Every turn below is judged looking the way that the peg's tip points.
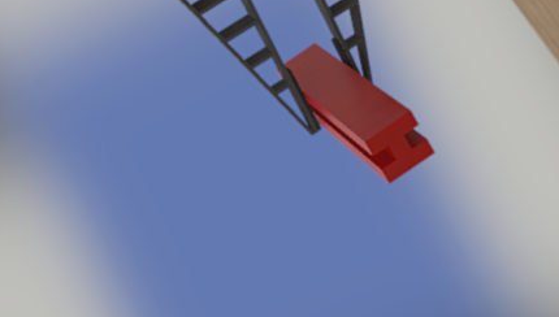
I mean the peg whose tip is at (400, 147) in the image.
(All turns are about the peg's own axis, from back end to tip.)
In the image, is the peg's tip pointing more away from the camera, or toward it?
toward
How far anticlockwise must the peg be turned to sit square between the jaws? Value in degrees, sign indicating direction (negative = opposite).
2.9
